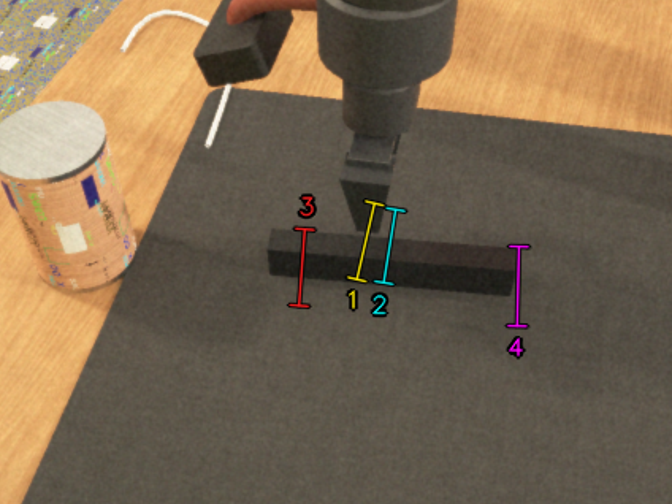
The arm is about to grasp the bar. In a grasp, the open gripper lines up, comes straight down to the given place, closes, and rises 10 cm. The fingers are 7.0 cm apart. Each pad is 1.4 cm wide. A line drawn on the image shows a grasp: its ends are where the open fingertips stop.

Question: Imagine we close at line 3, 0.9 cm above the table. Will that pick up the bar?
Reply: Yes.
